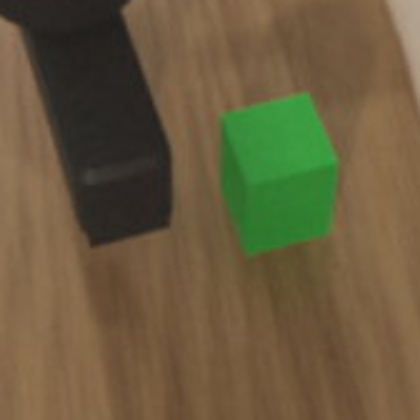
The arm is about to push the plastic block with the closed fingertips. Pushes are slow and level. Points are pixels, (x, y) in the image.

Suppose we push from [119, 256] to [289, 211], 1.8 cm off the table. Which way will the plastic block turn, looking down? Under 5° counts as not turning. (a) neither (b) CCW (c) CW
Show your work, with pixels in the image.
In the image, it goes mostly right.
The center of mass is at [275, 175]. Projected to the push's height, it's at [275, 181].
The push's line passes below the center of mass.
Pushing right, below the center of mass, turns it counterclockwise.
Answer: b
